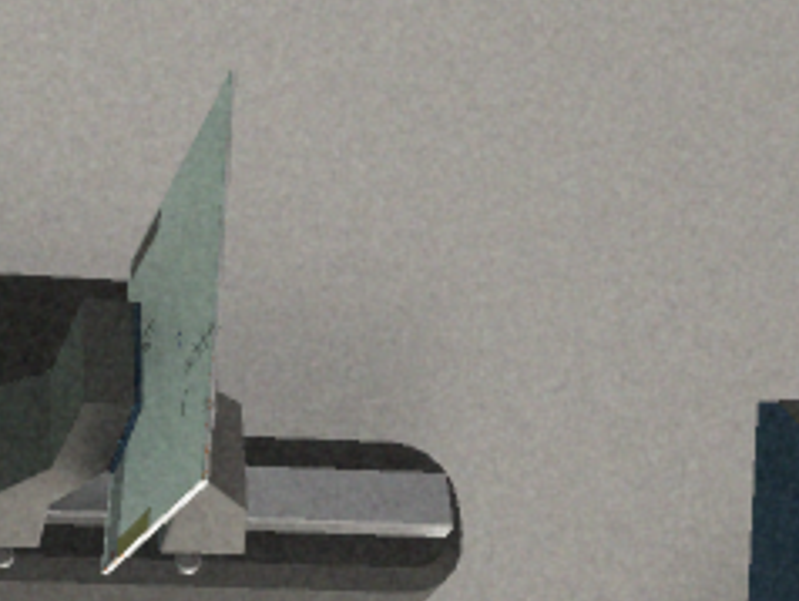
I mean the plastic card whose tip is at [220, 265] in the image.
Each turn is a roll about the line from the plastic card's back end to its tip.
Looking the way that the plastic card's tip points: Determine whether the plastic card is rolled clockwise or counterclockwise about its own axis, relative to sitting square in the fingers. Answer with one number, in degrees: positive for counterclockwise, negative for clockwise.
5
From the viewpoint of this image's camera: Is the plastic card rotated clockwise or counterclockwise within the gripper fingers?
clockwise
